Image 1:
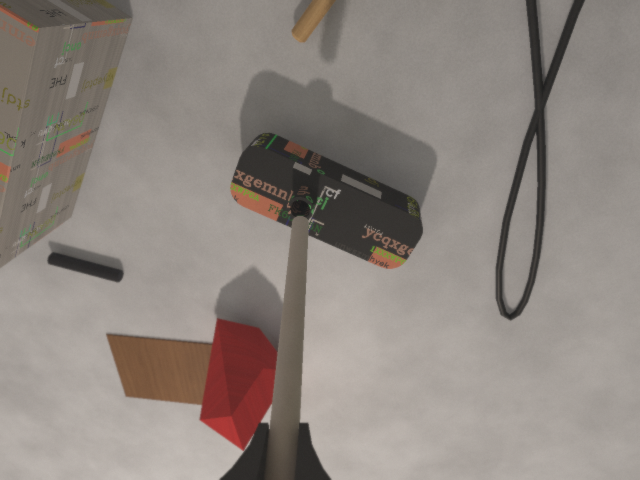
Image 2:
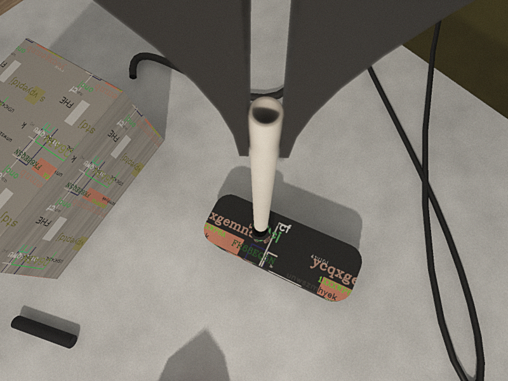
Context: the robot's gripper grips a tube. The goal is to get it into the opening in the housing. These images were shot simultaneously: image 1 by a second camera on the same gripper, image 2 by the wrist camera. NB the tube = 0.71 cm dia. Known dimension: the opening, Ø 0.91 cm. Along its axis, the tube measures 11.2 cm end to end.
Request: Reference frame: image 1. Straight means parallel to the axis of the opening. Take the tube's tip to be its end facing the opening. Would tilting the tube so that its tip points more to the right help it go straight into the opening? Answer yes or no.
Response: yes
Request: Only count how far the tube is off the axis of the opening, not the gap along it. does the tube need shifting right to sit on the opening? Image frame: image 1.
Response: no
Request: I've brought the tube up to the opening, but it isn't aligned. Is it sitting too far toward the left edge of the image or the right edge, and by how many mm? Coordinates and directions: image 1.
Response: The right edge, 2 mm
